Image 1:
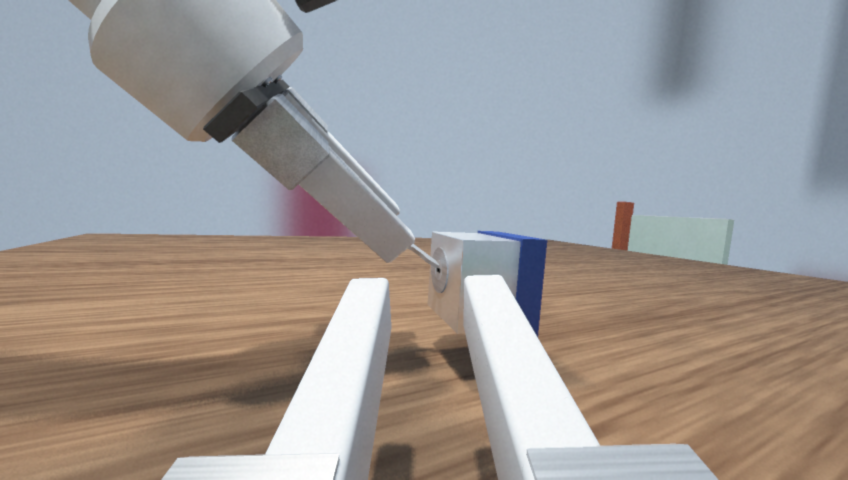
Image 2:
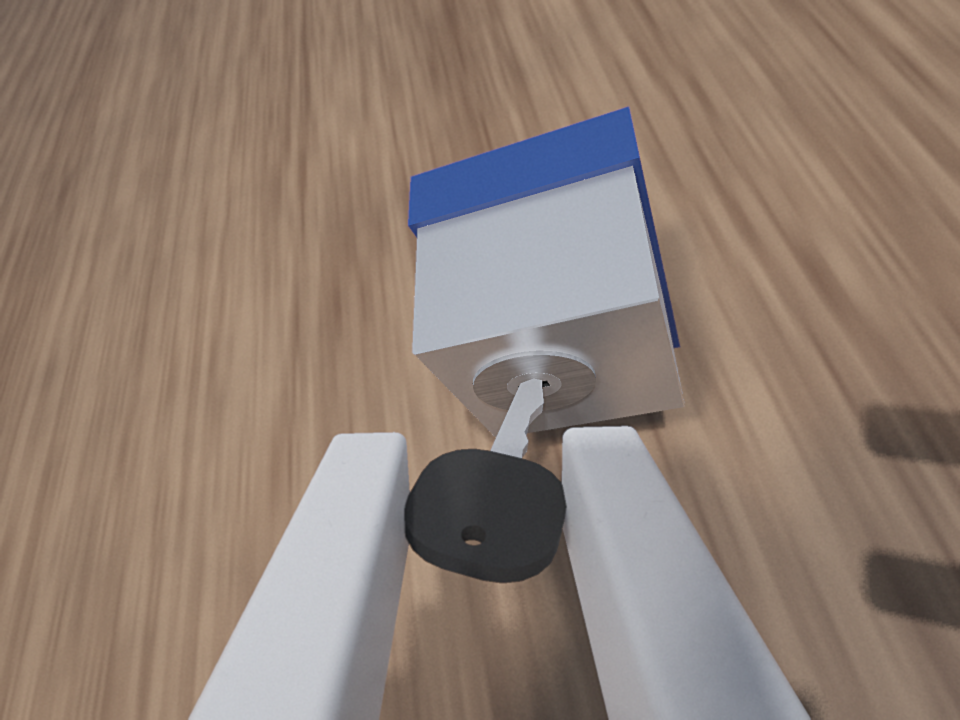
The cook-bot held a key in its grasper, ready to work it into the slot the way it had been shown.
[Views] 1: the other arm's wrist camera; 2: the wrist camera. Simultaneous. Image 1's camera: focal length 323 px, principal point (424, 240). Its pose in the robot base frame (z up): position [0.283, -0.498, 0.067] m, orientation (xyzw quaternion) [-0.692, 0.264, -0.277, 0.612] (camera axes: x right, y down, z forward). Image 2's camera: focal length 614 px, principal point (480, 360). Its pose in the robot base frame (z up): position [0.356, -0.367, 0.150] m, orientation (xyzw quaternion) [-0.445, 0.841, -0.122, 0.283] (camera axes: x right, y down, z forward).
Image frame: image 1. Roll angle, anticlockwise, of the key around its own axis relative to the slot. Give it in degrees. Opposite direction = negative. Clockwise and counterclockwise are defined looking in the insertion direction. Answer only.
-20.8
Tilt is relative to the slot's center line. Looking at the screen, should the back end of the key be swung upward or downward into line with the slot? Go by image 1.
downward
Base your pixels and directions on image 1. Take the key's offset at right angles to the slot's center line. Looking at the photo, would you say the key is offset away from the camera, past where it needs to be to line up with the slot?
No
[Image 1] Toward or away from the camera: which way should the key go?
Away from the camera
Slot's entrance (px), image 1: (438, 270)
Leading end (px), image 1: (437, 266)
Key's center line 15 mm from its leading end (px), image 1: (418, 252)
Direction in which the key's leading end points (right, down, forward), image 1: [0.78, 0.59, 0.21]
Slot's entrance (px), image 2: (534, 385)
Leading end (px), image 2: (537, 383)
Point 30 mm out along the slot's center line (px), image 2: (543, 516)
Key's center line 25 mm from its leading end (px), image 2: (509, 451)
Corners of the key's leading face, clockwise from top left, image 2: (533, 378), (542, 380), (540, 389), (532, 387)
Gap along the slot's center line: 1.0 mm
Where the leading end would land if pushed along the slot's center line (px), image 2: (536, 379)
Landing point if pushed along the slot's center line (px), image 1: (439, 266)
